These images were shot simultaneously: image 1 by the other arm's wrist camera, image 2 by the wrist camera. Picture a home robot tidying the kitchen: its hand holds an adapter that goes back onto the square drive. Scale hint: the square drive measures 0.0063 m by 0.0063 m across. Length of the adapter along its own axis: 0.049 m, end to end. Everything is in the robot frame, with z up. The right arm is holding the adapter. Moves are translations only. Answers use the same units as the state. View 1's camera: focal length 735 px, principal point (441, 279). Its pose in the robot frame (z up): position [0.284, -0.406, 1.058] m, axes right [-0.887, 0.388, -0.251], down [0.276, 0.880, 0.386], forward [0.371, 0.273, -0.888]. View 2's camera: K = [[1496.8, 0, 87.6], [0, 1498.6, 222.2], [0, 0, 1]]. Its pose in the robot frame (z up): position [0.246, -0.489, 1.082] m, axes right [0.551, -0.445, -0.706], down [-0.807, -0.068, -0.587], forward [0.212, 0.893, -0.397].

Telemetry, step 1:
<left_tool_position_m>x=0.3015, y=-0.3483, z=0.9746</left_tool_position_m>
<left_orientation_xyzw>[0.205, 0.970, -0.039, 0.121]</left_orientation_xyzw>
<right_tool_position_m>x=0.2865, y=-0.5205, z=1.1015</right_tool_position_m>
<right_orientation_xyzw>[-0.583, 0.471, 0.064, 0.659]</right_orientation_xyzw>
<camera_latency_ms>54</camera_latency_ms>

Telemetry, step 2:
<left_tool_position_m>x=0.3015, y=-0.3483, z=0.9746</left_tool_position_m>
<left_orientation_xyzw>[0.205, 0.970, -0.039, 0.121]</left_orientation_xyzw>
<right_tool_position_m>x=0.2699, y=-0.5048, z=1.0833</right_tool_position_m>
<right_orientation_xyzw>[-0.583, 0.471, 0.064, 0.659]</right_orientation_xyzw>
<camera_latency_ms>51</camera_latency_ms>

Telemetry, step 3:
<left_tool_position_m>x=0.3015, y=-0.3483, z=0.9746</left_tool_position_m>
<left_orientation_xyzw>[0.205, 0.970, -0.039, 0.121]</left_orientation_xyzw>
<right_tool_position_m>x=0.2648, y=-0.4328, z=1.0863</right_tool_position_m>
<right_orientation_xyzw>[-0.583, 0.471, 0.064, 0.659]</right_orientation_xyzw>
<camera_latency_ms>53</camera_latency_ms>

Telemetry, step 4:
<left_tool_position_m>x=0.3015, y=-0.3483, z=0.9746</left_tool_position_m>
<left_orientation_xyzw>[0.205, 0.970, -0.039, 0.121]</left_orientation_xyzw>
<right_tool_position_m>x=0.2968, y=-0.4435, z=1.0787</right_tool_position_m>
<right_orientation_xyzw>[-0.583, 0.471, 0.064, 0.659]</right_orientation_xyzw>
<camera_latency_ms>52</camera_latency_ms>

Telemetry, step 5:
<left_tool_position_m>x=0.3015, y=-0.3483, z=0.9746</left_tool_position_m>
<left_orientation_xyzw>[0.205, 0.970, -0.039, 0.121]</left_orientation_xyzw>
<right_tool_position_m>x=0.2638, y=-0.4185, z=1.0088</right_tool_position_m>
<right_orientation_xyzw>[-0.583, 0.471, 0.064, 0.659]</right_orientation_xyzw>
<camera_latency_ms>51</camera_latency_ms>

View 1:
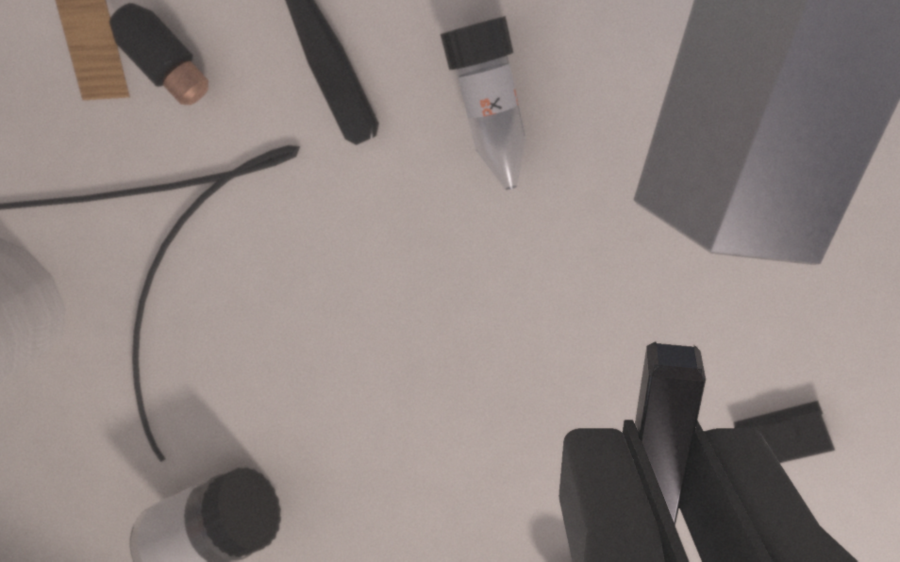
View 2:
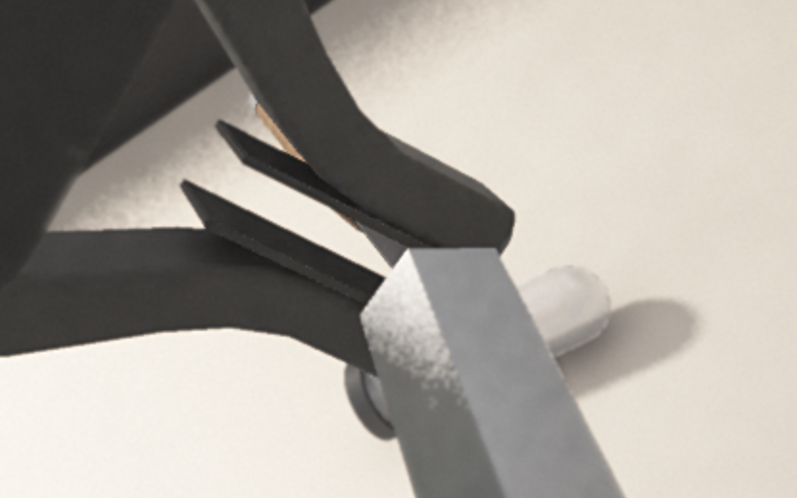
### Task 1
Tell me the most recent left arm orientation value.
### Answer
[0.205, 0.970, -0.039, 0.121]
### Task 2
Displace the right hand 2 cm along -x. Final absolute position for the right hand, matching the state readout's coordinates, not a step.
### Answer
x=0.2438, y=-0.4185, z=1.0088
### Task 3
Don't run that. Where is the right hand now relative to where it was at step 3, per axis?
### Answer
x=-0.0010, y=0.0143, z=-0.0775
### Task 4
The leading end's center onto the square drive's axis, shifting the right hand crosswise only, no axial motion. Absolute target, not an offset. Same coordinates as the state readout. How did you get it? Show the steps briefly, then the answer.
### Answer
Now at x=0.2638, y=-0.4185, z=1.0088
Move by x=-0.0016, y=-0.0024, z=-0.0221
x: 0.2638 - 0.0016 = 0.2622
y: -0.4185 - 0.0024 = -0.4209
z: 1.0088 - 0.0221 = 0.9867
Answer: x=0.2622, y=-0.4209, z=0.9867
